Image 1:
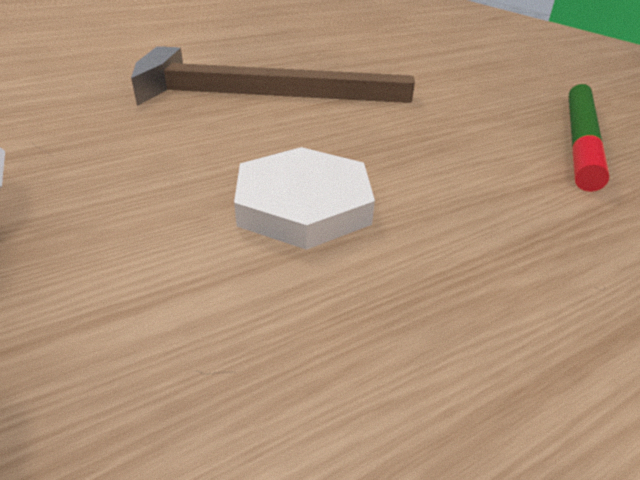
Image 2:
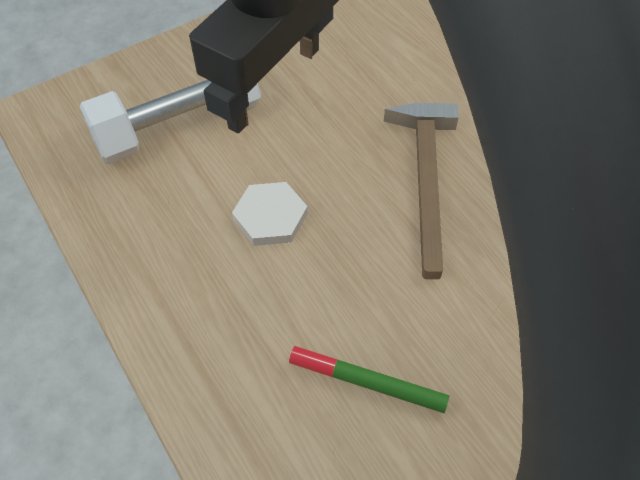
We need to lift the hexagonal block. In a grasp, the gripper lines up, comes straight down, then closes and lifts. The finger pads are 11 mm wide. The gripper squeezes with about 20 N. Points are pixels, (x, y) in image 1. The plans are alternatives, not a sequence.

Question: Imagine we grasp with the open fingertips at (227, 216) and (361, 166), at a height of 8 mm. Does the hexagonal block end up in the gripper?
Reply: Yes

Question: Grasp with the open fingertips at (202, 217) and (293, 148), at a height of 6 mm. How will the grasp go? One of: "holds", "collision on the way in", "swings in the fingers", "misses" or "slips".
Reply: slips

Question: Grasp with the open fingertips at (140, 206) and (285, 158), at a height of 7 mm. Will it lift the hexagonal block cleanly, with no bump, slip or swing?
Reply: No.

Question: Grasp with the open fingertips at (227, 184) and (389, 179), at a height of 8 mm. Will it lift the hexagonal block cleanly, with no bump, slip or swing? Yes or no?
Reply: Yes

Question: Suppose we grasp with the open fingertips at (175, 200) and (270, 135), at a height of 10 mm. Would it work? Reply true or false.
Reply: false

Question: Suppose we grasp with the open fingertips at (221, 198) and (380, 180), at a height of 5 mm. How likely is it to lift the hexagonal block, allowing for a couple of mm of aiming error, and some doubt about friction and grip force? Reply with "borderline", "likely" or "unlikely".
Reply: likely

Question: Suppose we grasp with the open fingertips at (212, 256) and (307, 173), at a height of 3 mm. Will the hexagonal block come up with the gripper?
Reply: No.

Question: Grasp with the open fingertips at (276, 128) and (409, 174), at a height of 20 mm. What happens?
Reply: The fingers miss it, and close on air.

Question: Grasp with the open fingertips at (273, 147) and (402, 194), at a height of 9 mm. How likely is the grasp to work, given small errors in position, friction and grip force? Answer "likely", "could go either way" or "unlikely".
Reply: could go either way
